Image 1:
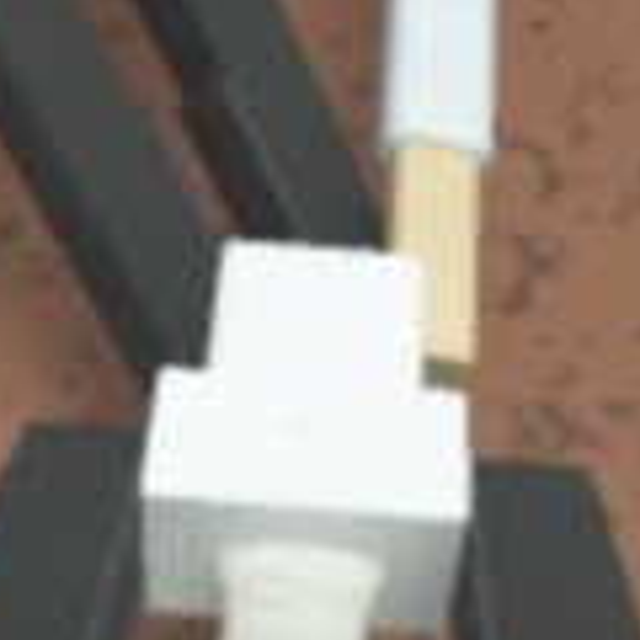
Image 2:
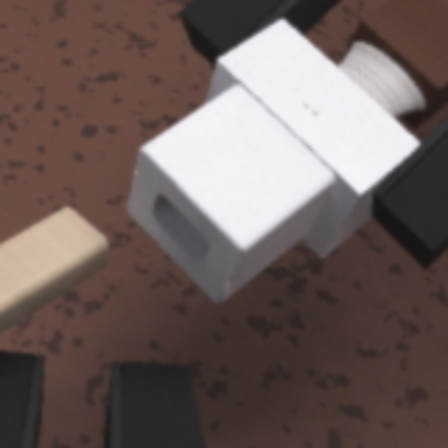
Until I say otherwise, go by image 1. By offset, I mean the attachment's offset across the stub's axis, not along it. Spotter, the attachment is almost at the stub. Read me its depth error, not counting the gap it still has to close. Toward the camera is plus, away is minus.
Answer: +13.4 mm

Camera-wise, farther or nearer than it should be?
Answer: Nearer

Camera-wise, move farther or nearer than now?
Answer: Farther

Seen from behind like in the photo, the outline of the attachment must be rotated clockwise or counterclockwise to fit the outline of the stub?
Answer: clockwise

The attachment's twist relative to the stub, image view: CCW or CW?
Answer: CCW

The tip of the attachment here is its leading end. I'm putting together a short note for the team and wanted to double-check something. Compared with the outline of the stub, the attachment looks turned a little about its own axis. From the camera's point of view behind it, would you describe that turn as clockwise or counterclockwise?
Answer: Counterclockwise

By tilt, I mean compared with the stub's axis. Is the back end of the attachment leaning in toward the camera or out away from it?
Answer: toward

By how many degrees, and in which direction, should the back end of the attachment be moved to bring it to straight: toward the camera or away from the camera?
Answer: 10°, away from the camera

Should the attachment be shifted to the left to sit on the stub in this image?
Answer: No

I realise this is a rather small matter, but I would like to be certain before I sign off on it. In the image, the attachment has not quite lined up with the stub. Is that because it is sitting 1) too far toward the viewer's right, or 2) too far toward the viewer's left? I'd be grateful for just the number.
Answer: 2

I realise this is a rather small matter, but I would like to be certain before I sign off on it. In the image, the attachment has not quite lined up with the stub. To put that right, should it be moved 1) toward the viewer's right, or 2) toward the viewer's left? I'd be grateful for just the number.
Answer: 1
